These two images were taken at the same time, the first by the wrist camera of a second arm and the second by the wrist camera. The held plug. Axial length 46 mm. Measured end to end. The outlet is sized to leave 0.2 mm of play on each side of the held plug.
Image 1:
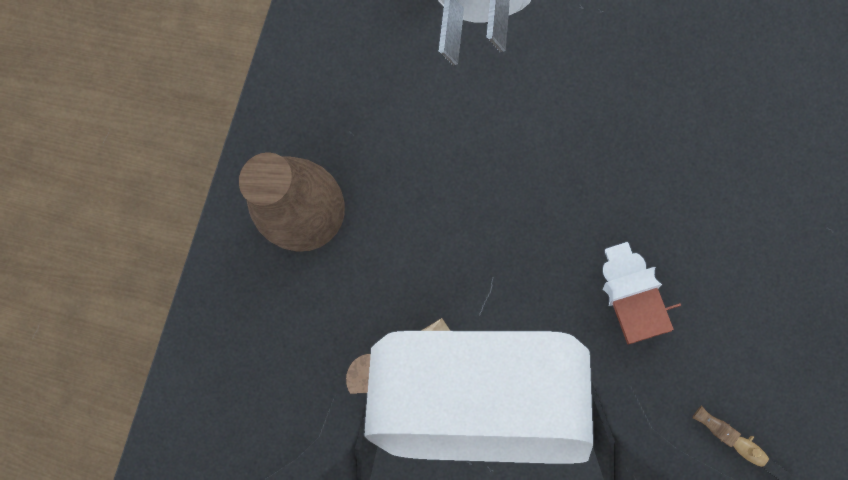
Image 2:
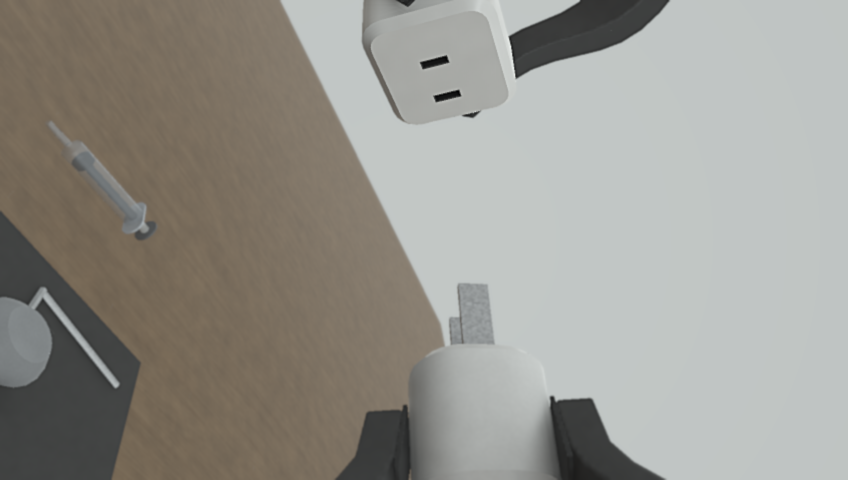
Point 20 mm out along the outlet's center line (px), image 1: (474, 259)
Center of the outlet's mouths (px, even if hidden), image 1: (472, 354)

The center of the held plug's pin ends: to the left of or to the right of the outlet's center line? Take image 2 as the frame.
Right

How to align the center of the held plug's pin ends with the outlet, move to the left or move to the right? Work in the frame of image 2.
Left
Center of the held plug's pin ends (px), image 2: (467, 301)

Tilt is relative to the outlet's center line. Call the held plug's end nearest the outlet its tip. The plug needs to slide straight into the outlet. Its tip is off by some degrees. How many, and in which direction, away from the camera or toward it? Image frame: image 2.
4 degrees, away from the camera.

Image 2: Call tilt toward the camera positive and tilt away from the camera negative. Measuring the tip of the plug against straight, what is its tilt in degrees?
-4°
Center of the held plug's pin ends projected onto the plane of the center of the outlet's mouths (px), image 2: (452, 81)
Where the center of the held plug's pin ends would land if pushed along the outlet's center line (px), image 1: (462, 351)
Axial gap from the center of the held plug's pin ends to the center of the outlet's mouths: 70.2 mm

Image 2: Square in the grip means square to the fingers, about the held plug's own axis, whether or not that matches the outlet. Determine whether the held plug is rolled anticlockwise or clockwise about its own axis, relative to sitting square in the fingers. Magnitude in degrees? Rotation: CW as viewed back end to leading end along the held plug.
12° clockwise
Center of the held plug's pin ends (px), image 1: (471, 52)

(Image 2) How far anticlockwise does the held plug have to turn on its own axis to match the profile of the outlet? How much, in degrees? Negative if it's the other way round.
+24

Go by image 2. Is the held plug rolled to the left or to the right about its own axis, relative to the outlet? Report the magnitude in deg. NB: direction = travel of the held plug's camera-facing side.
24° right
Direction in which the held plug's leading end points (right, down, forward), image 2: [-0.04, -0.77, 0.64]
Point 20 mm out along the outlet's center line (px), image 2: (444, 132)
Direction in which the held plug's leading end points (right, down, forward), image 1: [-0.11, 0.93, -0.34]
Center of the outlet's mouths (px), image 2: (441, 79)
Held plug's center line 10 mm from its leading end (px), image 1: (475, 16)

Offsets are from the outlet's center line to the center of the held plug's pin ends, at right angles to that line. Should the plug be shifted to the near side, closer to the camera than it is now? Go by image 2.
Yes

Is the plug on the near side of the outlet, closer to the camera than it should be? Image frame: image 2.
No

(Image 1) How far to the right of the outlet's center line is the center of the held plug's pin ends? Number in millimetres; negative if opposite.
-1.9
